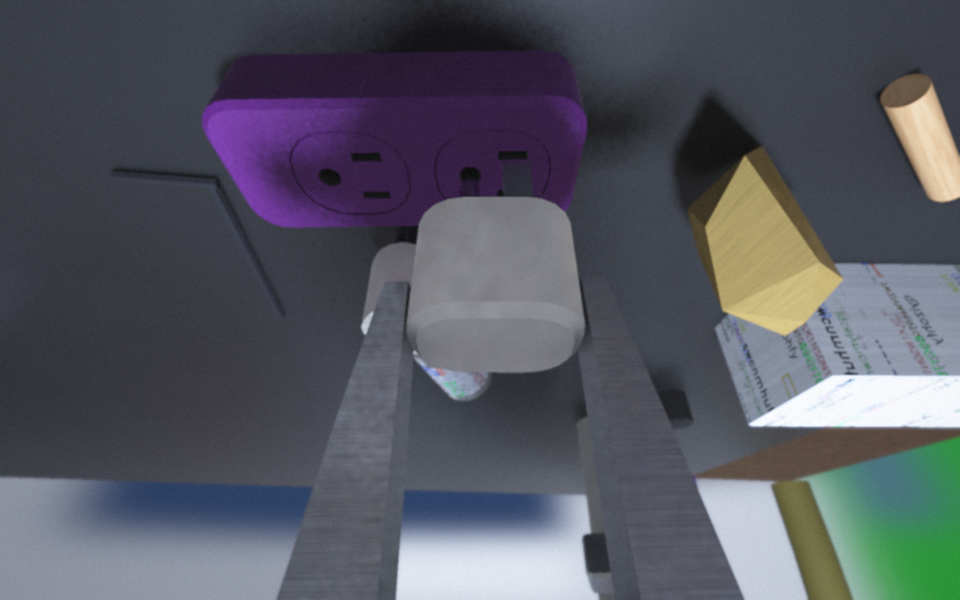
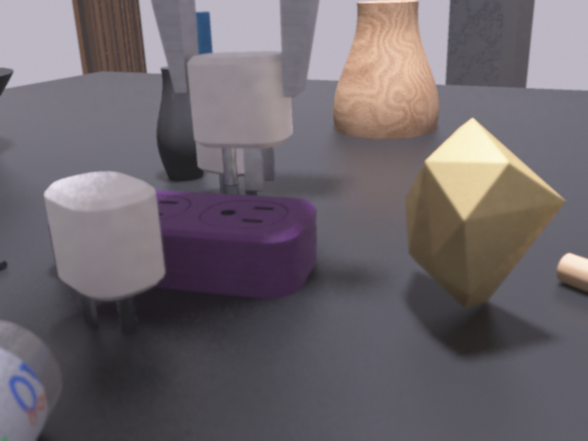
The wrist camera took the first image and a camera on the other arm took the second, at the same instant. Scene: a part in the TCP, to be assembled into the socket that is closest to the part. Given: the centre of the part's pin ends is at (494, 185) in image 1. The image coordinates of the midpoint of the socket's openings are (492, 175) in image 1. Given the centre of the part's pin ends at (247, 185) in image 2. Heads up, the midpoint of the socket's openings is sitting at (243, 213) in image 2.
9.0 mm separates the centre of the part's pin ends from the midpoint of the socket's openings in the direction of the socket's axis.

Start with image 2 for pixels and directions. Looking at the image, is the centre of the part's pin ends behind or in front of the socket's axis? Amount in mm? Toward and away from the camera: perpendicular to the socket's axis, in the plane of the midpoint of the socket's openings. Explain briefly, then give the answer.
Image 2: tip at (247, 185), socket at (243, 213)
Image 1: tip at (494, 185), socket at (492, 175)
Let g be the gap along the axis, d the offset away from image 2's camera, and s the offset to the right in image 2
s ≈ 1.8 mm
In image 2 it looks 9.9 mm out along the axis: 0.94 g + 0.34 d = 9.9
In image 1 it looks 2.4 mm out along the axis: 0.65 g - 0.72 d - 0.24 s = 2.4
Solving: g = 9.0 mm, d = 4.2 mm
Final answer: Behind, 4.2 mm
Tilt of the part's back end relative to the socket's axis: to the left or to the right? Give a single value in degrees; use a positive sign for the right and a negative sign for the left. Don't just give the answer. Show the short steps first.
Tip at (247, 185)
30 mm back along its center line: (241, 98)
If it were straight, that would be at (242, 98)
The difference has a component of 1.1 px to the left
At about 3.01 px/mm, that's 1.1 / 3.01 = 0.4 mm
Its back end leans asin(0.4 / 30) = 1° that way, so its tip points to the right
Final answer: -1
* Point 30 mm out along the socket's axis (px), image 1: (495, 265)
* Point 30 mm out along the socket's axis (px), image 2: (238, 128)
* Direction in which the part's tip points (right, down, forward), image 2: [0.04, 0.94, 0.34]
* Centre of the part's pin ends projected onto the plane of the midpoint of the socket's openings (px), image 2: (248, 209)
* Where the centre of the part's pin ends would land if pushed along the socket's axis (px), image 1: (493, 161)
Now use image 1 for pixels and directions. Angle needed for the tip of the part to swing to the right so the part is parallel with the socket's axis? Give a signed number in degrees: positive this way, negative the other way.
-1
